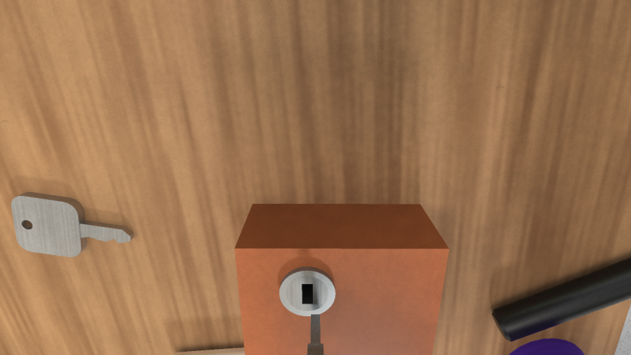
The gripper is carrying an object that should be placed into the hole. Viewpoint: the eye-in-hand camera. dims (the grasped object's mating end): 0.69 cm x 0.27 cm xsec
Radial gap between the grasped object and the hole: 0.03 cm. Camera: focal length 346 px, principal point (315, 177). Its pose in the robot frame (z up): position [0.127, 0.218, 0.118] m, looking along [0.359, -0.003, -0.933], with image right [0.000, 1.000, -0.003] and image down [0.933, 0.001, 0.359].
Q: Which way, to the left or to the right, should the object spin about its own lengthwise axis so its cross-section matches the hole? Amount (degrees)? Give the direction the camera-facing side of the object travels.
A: 0°
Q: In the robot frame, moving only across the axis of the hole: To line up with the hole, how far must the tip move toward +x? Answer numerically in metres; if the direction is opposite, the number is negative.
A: -0.0067
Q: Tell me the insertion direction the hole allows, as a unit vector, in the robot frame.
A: [0.00, 0.00, -1.00]
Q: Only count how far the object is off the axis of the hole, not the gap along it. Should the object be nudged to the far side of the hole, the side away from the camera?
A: No
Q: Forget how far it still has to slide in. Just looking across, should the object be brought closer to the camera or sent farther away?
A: closer
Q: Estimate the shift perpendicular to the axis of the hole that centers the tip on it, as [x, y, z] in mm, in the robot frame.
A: [-6.7, -2.5, 0.0]
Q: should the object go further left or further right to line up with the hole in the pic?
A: further left
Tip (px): (315, 316)
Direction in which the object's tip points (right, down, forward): [0.00, -0.36, 0.93]
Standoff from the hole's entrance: 0.0022 m
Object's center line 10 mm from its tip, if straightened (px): (315, 343)
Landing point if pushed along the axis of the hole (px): (315, 311)
